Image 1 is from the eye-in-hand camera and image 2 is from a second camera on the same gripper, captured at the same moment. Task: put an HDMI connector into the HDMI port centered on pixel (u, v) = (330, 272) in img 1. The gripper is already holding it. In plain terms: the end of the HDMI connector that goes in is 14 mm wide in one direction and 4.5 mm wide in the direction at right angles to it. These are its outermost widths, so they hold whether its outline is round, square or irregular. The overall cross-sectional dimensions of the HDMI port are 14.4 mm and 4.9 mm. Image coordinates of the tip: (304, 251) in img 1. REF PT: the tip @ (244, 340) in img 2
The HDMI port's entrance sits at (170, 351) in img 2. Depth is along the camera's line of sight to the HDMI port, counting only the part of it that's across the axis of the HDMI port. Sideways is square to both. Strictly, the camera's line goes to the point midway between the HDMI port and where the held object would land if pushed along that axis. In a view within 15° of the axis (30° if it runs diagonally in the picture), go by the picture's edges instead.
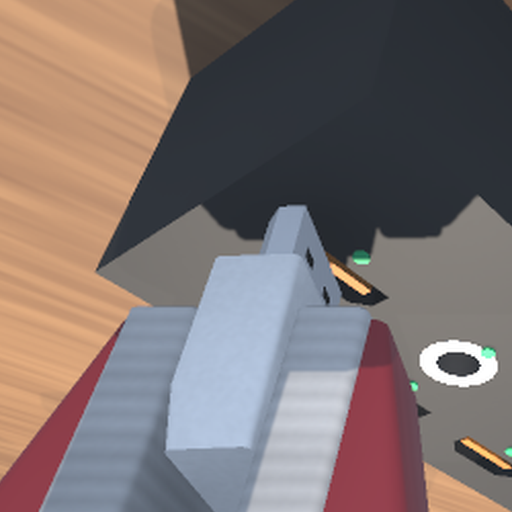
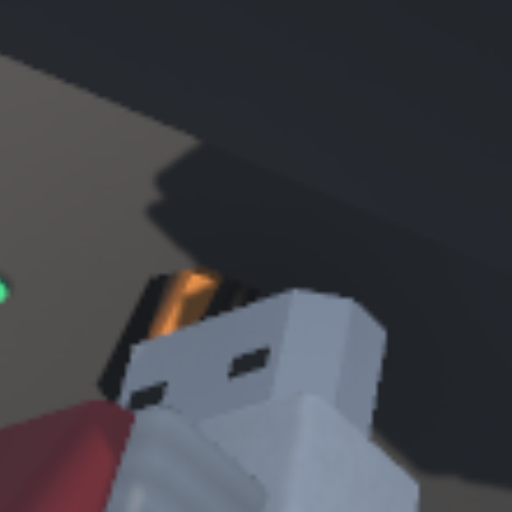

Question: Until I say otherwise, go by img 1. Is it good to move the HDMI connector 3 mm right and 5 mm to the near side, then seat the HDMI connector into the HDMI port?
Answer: No. That move goes the wrong way. Turn the HDMI connector 32.6° counterclockwise, as seen from its rear end. Shift the HDMI connector 3 mm right and 5 mm to the far side. Then guide it straight in.
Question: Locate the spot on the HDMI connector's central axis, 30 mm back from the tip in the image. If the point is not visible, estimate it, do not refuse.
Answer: (241, 488)
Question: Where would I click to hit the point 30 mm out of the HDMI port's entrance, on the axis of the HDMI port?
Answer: (269, 501)
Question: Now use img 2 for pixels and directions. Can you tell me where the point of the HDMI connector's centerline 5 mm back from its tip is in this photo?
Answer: (226, 418)
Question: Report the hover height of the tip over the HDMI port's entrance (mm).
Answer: 2 mm
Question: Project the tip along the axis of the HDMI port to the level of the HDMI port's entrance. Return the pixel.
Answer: (252, 310)
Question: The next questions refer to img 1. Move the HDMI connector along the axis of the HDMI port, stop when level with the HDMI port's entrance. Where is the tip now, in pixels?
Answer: (308, 237)
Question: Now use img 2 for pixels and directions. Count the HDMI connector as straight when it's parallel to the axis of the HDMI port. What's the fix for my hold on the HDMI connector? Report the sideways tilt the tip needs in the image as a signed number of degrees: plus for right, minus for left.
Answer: 2.2°
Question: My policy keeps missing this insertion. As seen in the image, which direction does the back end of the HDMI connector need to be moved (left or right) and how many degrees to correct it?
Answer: Left, 2.2 degrees
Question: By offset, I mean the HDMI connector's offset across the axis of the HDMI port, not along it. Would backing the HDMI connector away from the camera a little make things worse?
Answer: No
